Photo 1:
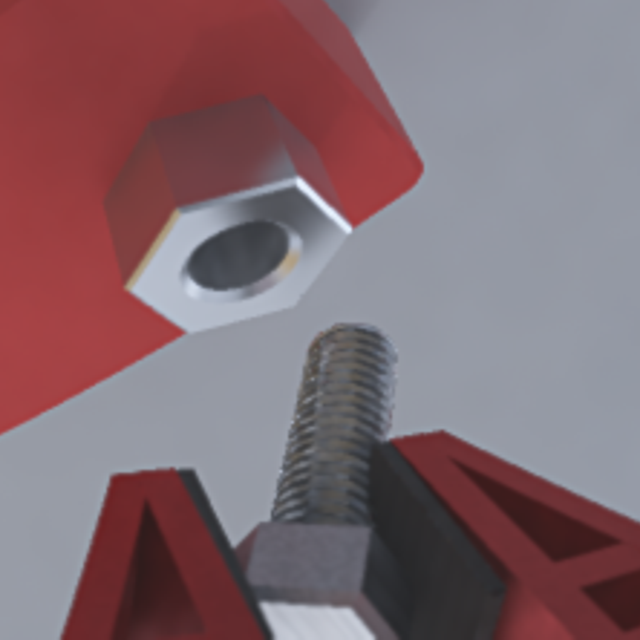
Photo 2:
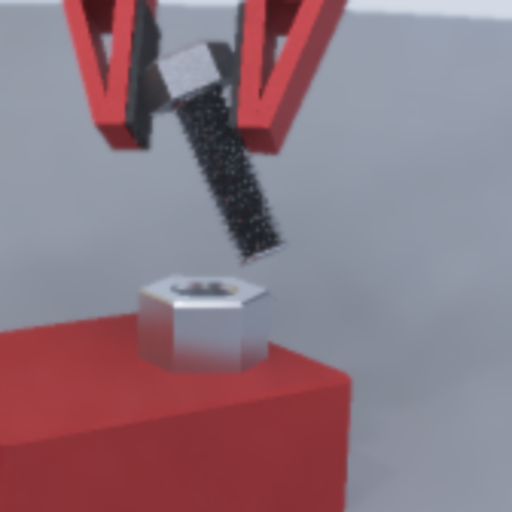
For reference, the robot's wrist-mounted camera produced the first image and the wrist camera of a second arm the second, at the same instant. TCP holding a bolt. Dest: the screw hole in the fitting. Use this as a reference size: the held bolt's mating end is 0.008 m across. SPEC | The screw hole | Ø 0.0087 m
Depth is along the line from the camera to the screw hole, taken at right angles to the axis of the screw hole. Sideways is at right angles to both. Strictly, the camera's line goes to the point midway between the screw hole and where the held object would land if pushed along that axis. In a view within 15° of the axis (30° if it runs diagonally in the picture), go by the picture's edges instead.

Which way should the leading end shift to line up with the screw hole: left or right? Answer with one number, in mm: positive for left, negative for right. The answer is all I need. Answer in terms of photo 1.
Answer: 6

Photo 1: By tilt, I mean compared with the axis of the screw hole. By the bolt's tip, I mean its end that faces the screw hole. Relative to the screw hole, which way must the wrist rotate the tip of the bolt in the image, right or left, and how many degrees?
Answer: Left, 19 degrees

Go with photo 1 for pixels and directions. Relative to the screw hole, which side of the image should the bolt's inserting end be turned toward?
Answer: Left

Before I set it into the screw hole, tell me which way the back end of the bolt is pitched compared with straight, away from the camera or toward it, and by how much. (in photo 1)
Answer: Toward the camera by 22°

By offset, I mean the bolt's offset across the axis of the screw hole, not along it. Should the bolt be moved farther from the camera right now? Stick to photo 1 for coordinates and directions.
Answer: No

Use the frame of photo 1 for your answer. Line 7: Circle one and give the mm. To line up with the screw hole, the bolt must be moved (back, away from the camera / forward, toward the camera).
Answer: Forward, toward the camera, 9 mm
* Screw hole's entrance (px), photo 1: (241, 263)
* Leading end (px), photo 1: (352, 355)
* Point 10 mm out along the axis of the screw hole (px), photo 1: (274, 359)
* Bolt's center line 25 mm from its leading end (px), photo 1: (310, 586)
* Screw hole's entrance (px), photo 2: (204, 289)
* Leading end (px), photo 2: (264, 256)
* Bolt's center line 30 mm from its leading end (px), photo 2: (182, 62)
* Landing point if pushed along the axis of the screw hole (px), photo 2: (262, 303)
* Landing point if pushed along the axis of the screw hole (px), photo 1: (328, 296)

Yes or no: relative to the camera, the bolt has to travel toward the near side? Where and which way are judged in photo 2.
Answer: No

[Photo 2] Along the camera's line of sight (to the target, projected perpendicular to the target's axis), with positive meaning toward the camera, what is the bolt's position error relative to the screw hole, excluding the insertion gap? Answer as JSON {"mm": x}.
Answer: {"mm": 7}
